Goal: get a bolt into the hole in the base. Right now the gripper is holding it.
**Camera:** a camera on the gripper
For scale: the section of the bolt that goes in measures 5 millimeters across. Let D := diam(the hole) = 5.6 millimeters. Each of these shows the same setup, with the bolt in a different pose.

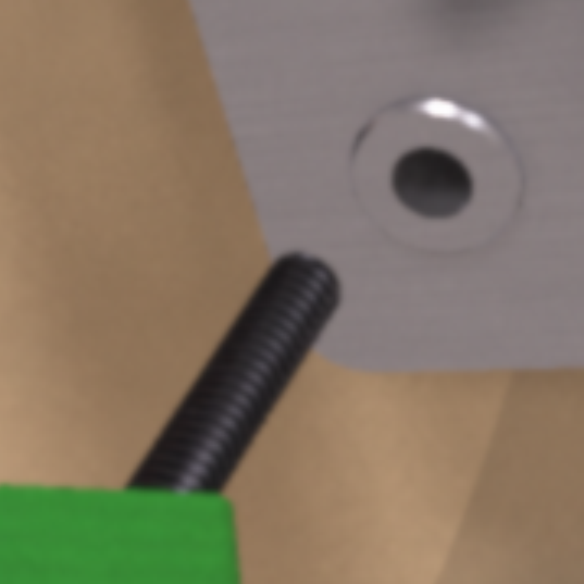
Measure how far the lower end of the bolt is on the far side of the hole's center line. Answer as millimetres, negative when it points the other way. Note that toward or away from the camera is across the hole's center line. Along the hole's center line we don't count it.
-1.3

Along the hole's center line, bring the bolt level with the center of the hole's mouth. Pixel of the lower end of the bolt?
(384, 140)

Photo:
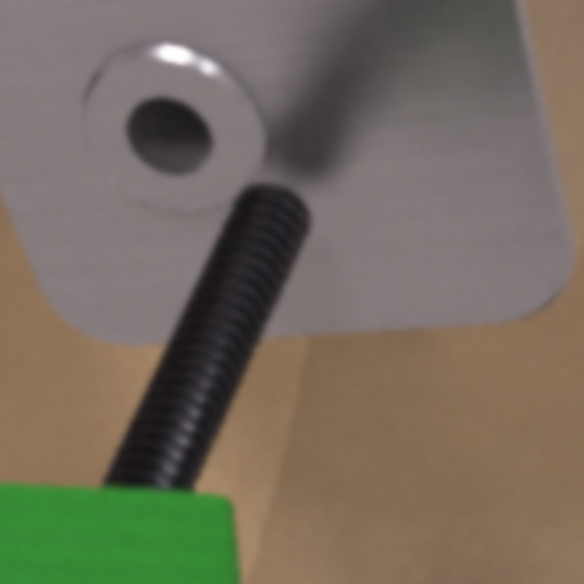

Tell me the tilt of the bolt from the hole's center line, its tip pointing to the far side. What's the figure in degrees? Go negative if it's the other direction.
-6.8

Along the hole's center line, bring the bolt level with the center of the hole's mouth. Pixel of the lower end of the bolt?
(283, 191)

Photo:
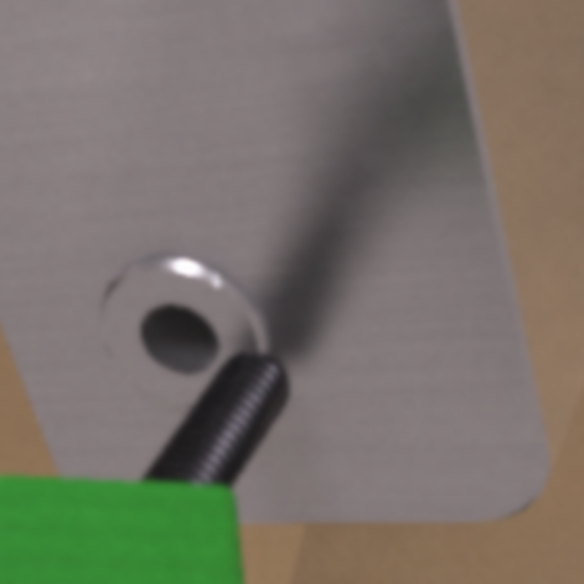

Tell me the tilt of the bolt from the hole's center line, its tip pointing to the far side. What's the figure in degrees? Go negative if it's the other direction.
10.4

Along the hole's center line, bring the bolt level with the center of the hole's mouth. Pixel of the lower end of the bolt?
(261, 371)

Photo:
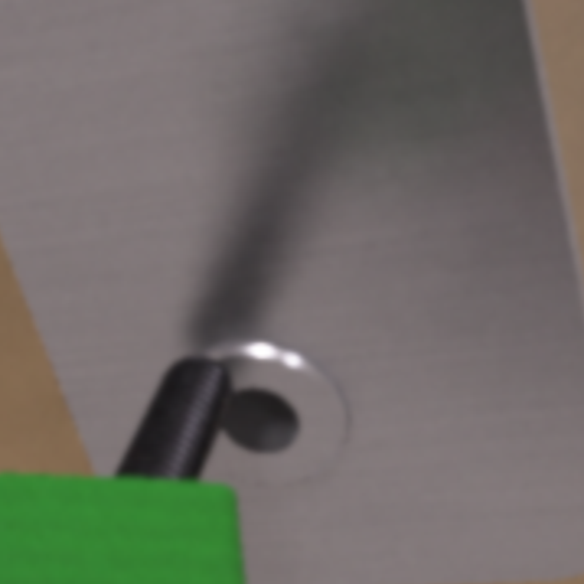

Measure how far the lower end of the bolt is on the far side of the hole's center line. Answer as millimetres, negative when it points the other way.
-2.0

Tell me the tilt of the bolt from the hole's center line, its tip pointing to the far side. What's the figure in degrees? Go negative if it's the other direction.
12.6

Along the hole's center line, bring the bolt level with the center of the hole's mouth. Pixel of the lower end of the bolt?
(204, 374)

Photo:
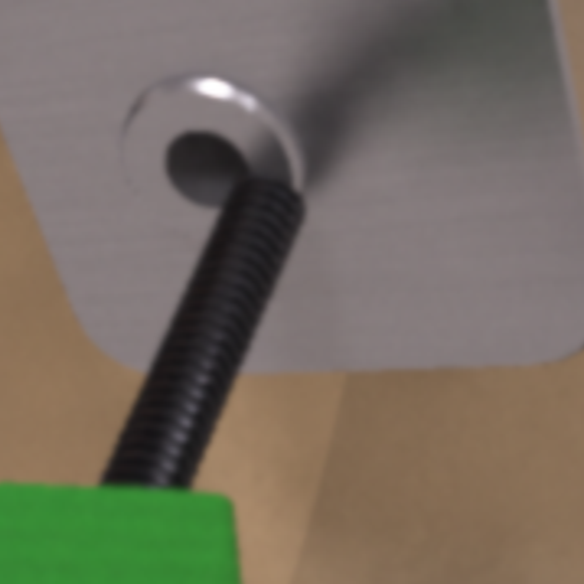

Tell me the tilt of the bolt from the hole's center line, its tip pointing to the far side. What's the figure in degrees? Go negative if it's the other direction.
-7.0

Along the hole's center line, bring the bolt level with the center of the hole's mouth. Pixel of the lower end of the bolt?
(273, 192)
